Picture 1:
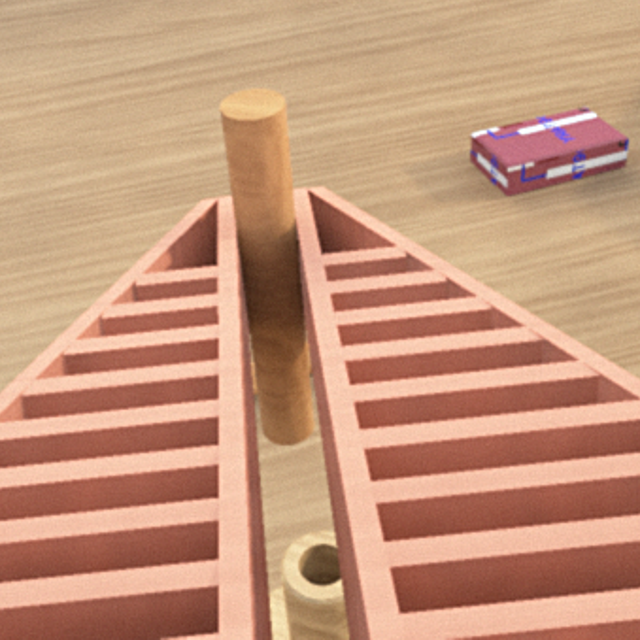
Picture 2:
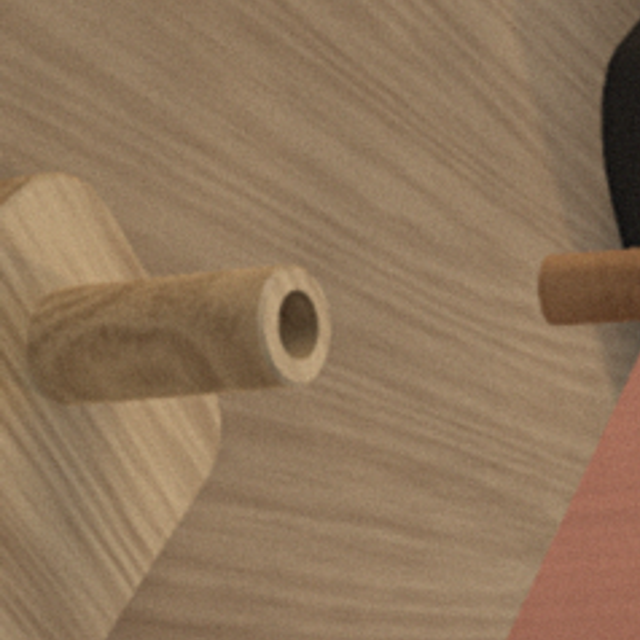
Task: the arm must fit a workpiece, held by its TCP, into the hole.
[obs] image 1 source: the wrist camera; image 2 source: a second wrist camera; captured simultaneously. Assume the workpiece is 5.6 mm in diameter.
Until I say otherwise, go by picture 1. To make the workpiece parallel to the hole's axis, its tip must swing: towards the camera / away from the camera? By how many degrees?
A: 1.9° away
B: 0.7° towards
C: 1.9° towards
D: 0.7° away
C
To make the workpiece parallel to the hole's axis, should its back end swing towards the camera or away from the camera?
away
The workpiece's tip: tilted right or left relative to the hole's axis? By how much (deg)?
0.0°
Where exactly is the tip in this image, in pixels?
(288, 425)
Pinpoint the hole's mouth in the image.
(323, 564)
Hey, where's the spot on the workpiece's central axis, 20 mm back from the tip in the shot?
(272, 279)
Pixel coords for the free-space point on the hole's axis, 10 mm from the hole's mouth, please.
(317, 507)
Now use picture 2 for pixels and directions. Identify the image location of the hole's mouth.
(298, 325)
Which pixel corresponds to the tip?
(552, 290)
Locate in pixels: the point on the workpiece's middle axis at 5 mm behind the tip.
(612, 286)
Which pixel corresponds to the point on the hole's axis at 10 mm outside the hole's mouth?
(409, 315)
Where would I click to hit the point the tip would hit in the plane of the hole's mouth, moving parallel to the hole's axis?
(282, 314)
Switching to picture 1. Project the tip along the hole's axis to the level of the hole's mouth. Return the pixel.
(303, 567)
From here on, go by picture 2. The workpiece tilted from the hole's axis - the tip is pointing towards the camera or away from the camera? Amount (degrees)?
0.9° away
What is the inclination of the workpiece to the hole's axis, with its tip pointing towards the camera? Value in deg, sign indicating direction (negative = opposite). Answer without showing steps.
-0.9
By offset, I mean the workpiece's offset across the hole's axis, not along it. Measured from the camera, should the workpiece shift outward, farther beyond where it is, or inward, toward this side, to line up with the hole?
Outward
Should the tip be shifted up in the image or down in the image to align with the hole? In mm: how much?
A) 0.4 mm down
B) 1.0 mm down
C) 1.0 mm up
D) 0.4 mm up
B
